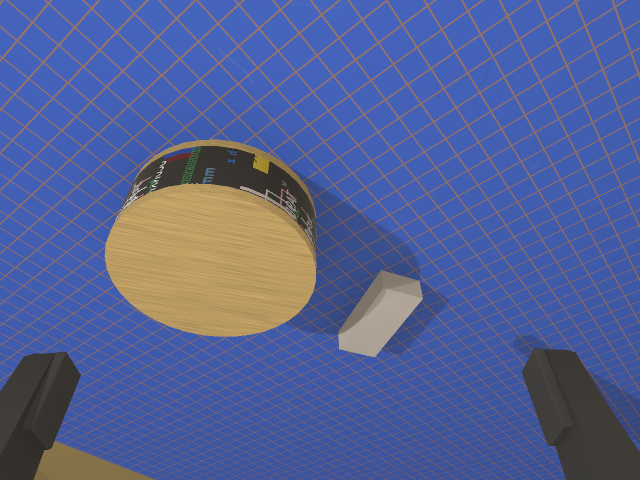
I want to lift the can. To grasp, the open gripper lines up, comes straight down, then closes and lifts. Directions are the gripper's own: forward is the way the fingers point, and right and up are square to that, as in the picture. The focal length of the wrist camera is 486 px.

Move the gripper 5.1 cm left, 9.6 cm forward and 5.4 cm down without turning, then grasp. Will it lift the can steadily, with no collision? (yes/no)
no

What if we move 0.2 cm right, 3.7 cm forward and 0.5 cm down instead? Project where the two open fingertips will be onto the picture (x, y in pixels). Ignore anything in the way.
(136, 260) and (487, 258)

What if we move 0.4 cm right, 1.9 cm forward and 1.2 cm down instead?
(130, 326) and (507, 323)

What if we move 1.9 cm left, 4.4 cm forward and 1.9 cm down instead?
(84, 276) and (403, 274)
